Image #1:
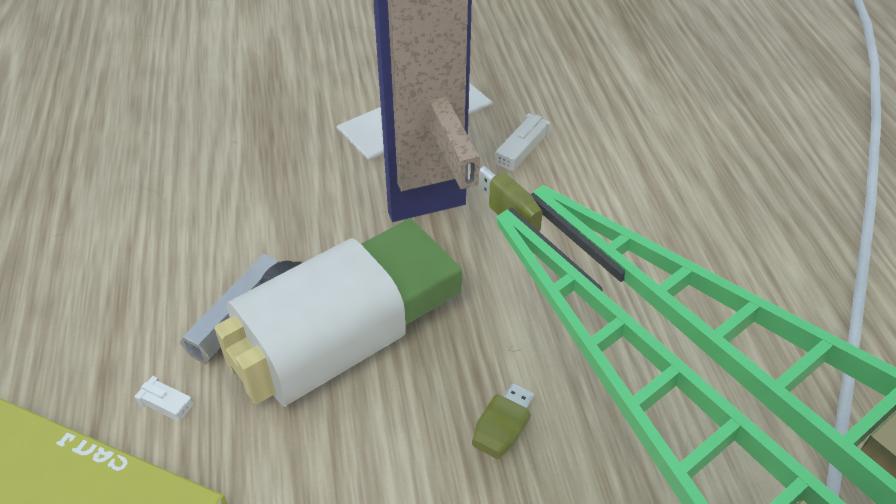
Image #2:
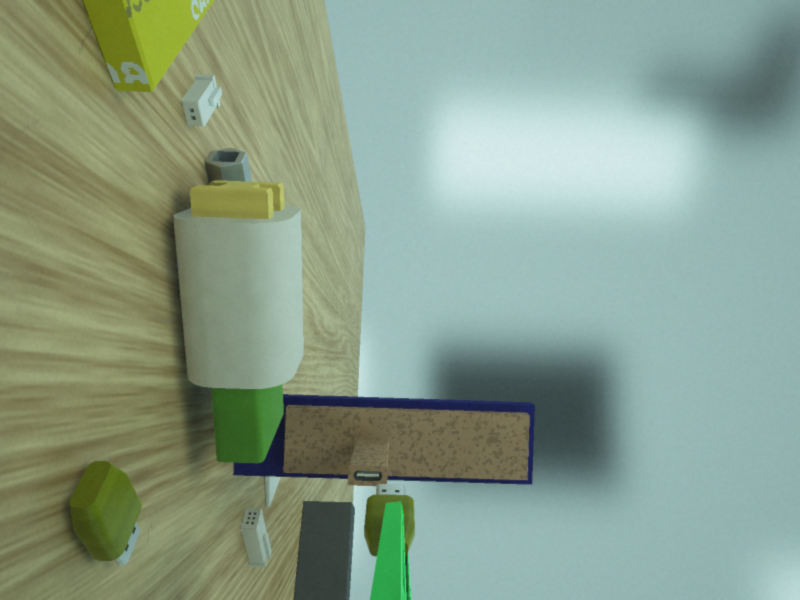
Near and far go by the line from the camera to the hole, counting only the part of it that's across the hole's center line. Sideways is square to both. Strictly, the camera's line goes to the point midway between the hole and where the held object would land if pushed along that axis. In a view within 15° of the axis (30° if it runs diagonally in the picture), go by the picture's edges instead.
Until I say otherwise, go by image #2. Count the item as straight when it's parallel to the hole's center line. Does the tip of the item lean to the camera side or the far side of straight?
It leans to the camera side, by 18°.
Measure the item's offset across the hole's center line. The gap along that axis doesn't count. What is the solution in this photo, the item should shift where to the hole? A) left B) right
A
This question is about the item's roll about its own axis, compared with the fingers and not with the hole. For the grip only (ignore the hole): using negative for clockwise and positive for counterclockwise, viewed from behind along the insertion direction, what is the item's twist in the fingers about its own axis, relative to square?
-8°
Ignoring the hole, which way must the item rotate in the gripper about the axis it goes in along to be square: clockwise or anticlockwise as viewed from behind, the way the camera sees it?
anticlockwise
